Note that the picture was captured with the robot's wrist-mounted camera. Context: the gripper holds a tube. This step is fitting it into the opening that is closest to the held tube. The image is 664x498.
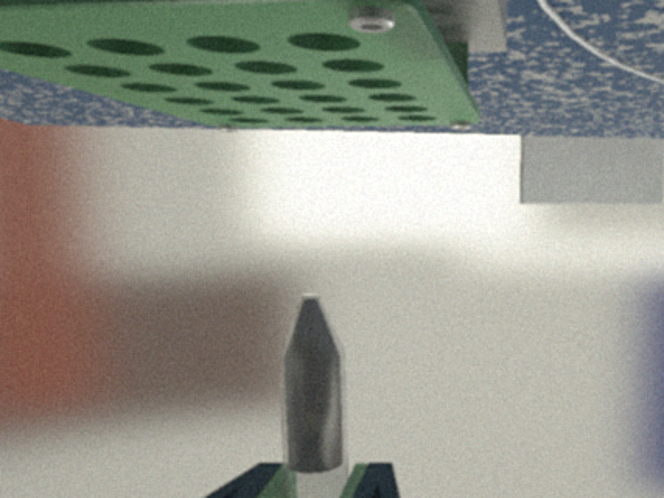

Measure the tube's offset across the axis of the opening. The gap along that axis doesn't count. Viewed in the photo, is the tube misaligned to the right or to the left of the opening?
Left
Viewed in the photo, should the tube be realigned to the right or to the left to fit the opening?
Right
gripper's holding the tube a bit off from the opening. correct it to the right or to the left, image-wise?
to the right
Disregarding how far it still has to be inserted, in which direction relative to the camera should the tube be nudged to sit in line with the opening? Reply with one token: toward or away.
away
